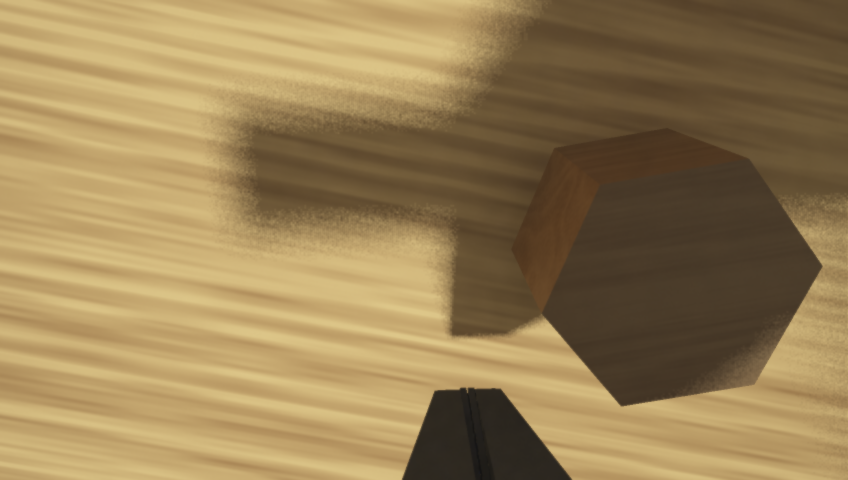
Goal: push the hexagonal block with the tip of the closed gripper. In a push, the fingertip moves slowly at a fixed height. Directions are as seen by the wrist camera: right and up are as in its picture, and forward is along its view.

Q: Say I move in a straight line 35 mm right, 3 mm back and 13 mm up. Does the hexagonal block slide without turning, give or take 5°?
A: No.
